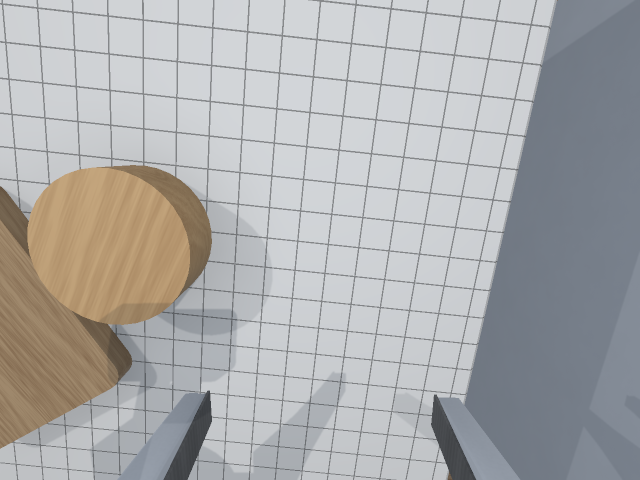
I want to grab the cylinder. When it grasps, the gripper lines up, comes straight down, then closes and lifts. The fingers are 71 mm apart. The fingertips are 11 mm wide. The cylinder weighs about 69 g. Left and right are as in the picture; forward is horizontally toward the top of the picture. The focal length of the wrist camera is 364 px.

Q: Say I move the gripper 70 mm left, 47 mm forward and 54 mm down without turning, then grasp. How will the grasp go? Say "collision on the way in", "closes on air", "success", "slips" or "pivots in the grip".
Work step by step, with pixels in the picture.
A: Open fingertips: (82, 228) and (243, 230)
Their height above the table: 24 mm
Way in: a finger hits the cylinder at (70, 218).
Answer: collision on the way in
